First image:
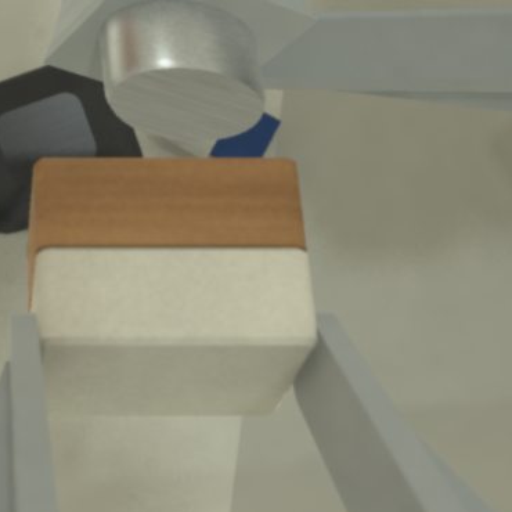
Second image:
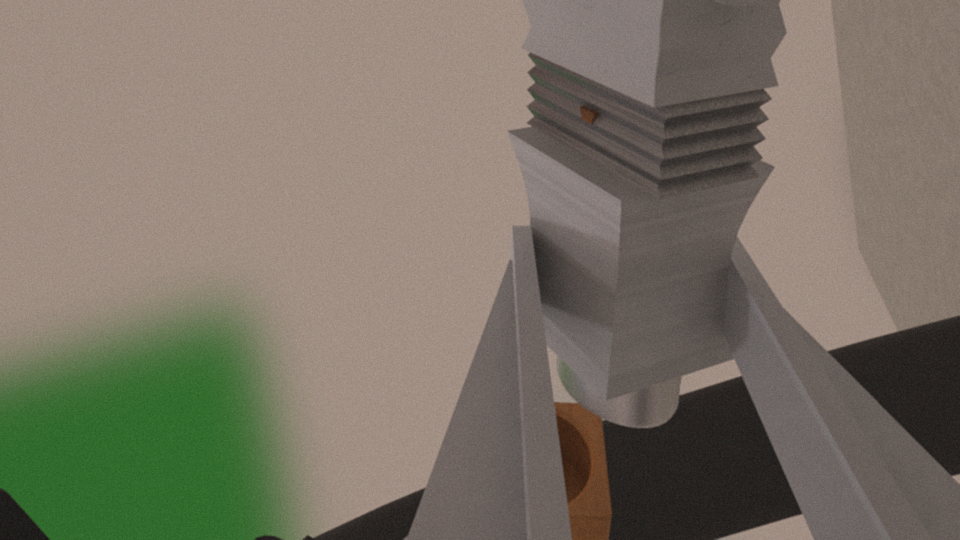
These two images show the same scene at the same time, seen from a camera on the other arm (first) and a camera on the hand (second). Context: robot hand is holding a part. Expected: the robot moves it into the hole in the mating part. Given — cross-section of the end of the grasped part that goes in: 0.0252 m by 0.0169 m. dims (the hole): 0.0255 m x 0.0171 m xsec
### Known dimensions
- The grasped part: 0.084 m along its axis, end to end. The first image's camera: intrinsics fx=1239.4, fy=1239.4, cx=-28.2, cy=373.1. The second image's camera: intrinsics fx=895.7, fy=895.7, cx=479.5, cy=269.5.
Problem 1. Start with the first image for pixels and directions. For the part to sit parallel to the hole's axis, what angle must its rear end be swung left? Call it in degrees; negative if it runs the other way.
-3
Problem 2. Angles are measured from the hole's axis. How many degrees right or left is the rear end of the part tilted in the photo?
3° left.
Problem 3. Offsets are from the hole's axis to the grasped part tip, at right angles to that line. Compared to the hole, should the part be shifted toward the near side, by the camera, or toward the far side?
Toward the near side, 11.3 mm.
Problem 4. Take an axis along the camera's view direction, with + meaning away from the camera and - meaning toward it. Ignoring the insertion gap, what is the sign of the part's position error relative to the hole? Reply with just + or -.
+
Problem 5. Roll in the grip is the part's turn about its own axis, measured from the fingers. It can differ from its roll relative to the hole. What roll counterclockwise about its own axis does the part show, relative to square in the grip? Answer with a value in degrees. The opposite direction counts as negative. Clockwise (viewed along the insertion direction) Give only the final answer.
27
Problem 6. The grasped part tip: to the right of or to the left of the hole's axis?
right
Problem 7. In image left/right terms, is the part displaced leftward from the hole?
No
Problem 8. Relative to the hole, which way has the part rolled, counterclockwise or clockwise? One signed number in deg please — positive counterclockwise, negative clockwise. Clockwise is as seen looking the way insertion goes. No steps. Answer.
30
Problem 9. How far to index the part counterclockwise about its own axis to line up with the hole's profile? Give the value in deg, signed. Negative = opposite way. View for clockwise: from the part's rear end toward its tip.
-30
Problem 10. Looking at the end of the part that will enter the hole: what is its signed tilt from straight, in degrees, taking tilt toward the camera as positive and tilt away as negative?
-2°
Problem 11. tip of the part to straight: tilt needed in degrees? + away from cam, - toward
-2°
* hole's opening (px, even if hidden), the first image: [153, 205]
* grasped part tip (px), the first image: [187, 106]
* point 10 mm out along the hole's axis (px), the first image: [149, 138]
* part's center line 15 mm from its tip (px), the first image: [175, 18]
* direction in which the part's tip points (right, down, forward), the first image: [0.05, 0.93, -0.37]
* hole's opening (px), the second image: [545, 453]
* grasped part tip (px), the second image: [614, 385]
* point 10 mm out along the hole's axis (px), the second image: [548, 411]
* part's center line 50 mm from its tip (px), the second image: [638, 89]
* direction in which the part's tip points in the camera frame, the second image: [0.00, 0.88, 0.47]
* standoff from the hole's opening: 22.1 mm
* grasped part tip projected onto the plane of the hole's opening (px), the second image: [602, 484]
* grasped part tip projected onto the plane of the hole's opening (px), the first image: [198, 245]
